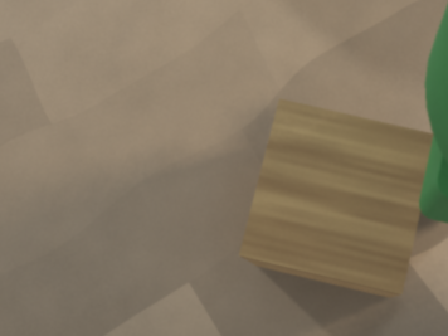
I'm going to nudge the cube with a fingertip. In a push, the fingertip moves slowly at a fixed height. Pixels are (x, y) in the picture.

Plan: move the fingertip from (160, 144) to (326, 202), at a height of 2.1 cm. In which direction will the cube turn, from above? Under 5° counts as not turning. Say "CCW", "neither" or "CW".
neither

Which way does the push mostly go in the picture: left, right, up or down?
right
